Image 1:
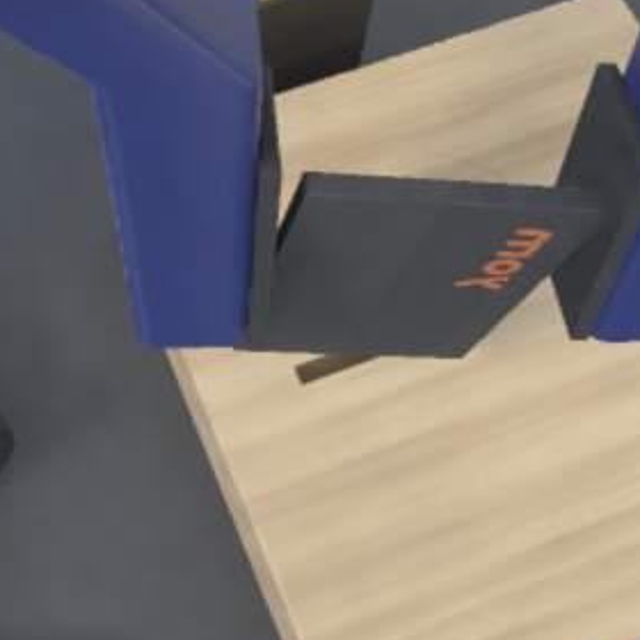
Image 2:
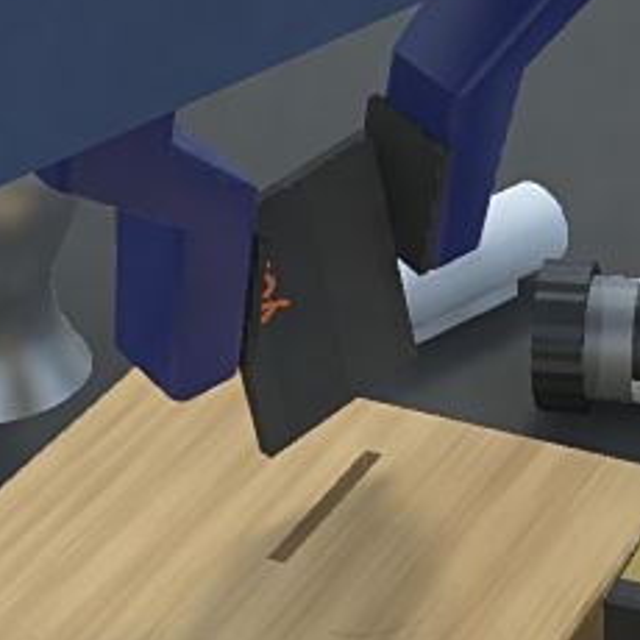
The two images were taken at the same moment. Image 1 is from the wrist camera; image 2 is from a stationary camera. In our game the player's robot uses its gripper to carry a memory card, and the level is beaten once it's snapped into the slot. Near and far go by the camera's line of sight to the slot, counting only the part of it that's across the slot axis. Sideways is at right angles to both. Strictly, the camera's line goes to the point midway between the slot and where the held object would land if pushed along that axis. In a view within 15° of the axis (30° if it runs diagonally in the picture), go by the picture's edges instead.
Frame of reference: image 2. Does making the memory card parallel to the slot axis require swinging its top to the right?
Yes

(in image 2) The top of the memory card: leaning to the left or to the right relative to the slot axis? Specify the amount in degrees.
7 degrees left

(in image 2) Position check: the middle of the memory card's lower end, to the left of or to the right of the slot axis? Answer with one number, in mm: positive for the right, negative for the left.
+2.6

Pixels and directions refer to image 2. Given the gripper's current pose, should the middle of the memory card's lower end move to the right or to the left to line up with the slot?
Left

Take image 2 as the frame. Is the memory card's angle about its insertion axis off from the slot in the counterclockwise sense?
No.

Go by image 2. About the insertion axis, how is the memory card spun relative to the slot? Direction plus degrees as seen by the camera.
CW 20°

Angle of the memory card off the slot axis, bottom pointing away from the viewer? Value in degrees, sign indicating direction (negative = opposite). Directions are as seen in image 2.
+4

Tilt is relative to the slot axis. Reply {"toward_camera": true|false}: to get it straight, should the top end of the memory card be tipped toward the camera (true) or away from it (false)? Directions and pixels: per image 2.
{"toward_camera": false}

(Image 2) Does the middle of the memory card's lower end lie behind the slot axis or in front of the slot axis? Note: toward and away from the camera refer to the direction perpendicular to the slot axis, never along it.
Behind

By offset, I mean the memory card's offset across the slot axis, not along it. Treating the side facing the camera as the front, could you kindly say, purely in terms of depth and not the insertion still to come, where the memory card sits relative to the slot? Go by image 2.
Behind it

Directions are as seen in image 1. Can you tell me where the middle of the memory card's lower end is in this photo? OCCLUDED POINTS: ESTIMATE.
[348, 346]

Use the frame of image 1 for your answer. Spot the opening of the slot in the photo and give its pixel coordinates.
[397, 339]

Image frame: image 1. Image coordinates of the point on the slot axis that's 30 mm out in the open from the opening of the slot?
[454, 201]

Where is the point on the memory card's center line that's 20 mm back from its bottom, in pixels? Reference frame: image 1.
[410, 261]

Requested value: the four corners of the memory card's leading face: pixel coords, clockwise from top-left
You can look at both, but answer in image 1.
[232, 332], [458, 341], [461, 359], [233, 351]

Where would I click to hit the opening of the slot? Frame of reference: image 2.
[326, 504]

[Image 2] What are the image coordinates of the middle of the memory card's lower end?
[340, 404]

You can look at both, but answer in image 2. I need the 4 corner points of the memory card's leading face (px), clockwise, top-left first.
[260, 453], [406, 350], [418, 356], [271, 459]

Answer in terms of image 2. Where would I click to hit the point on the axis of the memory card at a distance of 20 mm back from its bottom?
[308, 266]

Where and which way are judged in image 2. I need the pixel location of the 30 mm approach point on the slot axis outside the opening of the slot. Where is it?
[310, 282]

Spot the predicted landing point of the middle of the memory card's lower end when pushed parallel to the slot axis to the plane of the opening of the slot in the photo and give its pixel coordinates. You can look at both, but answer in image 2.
[345, 466]

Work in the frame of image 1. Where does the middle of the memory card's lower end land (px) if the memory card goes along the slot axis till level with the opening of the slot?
[338, 377]
